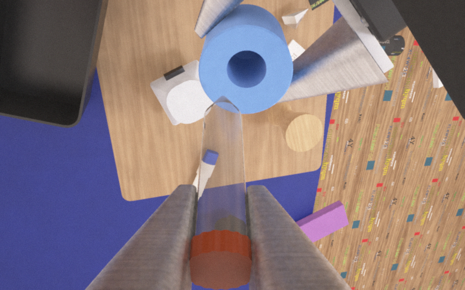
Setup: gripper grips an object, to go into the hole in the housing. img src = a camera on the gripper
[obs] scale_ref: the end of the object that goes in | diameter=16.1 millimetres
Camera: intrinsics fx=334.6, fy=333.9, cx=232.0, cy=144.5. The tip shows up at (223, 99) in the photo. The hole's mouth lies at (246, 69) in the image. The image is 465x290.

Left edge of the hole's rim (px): (226, 69)
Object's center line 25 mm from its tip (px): (222, 133)
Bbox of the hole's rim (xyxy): [226, 50, 266, 87]
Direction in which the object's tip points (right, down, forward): [-0.01, -0.65, 0.76]
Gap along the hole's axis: 10 mm
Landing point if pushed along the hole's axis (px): (223, 89)
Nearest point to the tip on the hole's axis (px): (246, 78)
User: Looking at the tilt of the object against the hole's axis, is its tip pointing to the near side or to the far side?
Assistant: Near side
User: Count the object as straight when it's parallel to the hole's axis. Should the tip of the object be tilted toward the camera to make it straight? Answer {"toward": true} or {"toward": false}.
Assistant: {"toward": false}
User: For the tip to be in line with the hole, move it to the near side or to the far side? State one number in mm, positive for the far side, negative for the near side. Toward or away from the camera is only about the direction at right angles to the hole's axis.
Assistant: -11
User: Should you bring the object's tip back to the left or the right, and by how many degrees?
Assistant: The right, 2°
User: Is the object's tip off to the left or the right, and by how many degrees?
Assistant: The left, 2°
